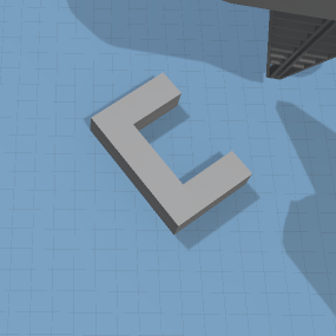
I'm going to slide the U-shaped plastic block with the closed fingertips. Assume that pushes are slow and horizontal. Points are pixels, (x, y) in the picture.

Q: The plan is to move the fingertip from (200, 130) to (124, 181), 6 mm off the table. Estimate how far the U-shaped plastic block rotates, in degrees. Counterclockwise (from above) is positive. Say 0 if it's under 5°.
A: 0
